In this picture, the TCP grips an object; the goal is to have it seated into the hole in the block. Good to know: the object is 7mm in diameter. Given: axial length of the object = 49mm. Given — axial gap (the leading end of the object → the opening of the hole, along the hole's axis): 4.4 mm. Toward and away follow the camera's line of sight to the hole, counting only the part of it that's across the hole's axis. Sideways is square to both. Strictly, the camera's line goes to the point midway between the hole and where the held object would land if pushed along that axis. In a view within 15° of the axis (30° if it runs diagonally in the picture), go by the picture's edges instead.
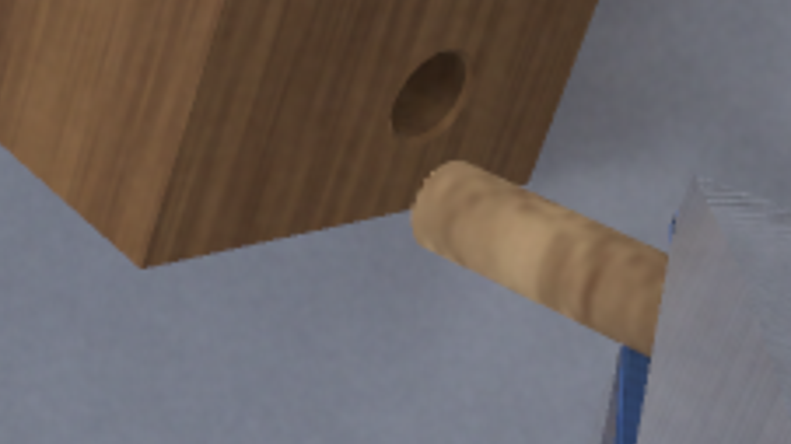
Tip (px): (433, 199)
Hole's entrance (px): (433, 97)
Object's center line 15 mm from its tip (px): (591, 273)
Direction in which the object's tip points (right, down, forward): [-0.80, -0.31, 0.51]
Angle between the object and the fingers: 54 degrees
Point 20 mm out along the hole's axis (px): (625, 242)
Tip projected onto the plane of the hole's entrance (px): (394, 168)
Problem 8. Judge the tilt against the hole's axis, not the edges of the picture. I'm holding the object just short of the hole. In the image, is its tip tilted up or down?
Down
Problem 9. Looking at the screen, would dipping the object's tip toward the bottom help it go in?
No
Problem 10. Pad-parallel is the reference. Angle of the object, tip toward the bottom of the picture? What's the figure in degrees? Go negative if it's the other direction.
10
